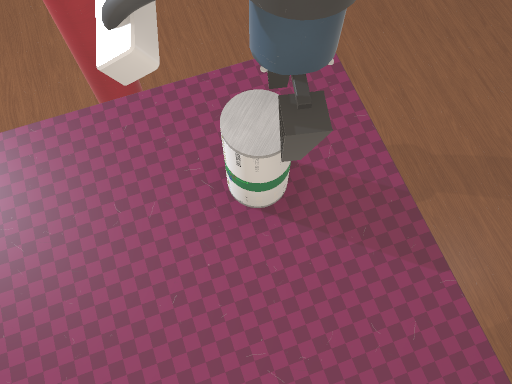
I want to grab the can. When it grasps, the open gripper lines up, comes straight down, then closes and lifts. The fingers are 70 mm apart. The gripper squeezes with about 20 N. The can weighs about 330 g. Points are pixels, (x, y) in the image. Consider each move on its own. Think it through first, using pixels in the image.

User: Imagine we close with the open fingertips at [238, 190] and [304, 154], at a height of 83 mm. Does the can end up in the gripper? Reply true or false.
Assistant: Way in: clear.
The fingers overlap it by 39 mm from their tips.
They meet a corner or a slope.
That's too steep for friction to hold.
Answer: false

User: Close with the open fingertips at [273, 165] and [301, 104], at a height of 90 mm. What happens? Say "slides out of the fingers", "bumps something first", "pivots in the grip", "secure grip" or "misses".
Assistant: Way in: a finger hits the can at [275, 152].
Answer: bumps something first
